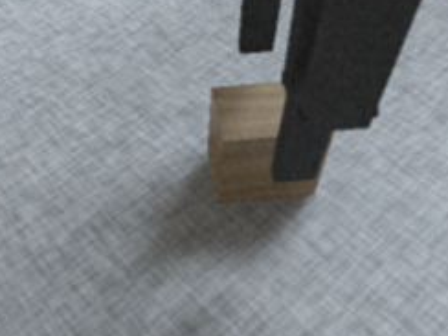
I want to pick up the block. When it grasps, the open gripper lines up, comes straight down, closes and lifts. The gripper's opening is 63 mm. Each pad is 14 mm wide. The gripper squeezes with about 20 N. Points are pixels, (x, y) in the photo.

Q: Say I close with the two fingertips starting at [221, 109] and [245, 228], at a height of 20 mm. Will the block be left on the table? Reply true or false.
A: false
